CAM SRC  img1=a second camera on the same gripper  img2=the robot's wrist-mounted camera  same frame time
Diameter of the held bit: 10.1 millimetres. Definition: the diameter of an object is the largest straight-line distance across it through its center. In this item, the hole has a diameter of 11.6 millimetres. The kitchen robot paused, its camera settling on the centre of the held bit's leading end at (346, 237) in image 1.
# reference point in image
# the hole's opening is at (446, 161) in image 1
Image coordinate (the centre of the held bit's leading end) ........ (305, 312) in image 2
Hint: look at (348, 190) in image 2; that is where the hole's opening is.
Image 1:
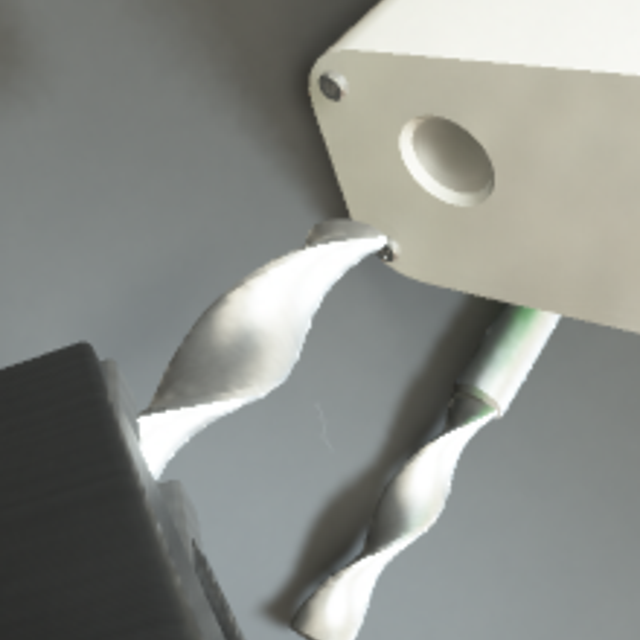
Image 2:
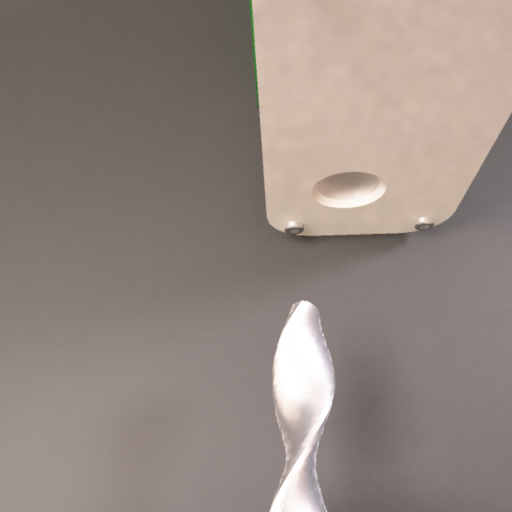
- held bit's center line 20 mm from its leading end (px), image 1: (233, 357)
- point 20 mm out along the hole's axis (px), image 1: (356, 263)
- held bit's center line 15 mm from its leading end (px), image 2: (302, 401)
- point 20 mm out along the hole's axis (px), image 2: (356, 292)
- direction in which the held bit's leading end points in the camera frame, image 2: [0.03, -0.93, 0.37]
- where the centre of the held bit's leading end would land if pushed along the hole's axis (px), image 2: (299, 177)
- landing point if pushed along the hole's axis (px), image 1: (466, 103)
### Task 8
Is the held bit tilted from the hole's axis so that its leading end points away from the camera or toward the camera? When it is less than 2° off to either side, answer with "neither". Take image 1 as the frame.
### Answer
away
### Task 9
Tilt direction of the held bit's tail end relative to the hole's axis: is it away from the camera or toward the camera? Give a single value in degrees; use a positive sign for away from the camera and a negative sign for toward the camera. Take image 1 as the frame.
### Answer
-7
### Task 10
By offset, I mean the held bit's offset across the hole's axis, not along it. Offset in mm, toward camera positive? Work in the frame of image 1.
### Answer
10 mm
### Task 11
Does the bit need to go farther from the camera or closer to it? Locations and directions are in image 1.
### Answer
Farther from the camera, by 10 mm.
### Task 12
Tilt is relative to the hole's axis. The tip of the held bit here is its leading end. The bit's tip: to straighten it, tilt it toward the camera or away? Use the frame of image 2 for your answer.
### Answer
Toward, by 5°.
